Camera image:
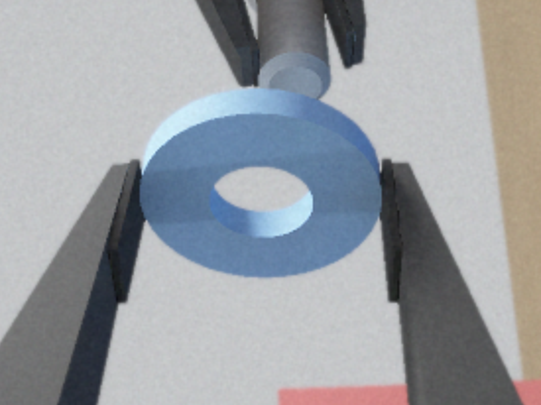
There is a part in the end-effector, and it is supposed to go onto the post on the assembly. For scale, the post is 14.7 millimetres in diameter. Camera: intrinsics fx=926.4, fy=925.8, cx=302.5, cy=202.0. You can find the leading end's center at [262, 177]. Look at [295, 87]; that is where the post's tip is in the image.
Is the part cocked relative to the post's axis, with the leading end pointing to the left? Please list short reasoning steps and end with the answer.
Leading end at [262, 177]
10 mm back along its center line: [260, 219]
If it were straight, that would be at [263, 220]
The difference has a component of 3.0 px to the left
At about 5.89 px/mm, that's 3.0 / 5.89 = 0.5 mm
Its rear end leans asin(0.5 / 10) = 3° that way, so its leading end points to the right
Final answer: No

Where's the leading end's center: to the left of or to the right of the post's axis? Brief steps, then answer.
Leading end at [262, 177], post at [295, 87]
Gap along the axis ≈ 27.0 mm
Pushed straight on, it lands at [259, 77]
Its miss has a component of 35.3 px to the left
Scale that way ≈ 5.06 px/mm
Offset = 35.3 / 5.06 = 7.0 mm
Final answer: Left

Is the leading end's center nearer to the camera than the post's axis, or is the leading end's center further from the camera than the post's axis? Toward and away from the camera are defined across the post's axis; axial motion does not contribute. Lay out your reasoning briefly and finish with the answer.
Leading end at [262, 177], post at [295, 87]
Gap along the axis ≈ 27.0 mm
Pushed straight on, it lands at [259, 77]
Its miss has a component of 11.6 px nearer to the camera
Scale that way ≈ 3.83 px/mm
Offset = 11.6 / 3.83 = 3.0 mm
Final answer: Nearer
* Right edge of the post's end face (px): [322, 85]
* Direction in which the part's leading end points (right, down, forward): [0.00, -0.74, 0.68]
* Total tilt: 3 deg
